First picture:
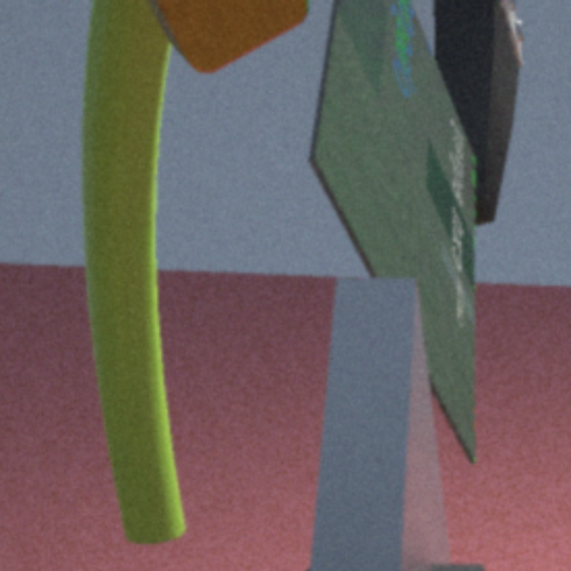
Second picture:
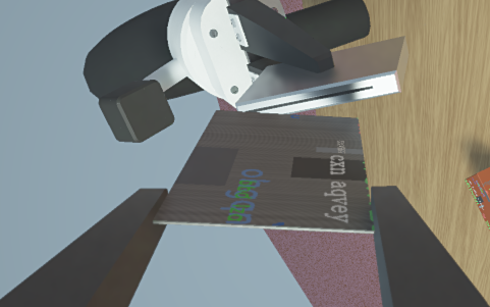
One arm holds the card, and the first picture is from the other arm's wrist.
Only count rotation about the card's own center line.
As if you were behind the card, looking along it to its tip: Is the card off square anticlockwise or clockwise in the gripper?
clockwise
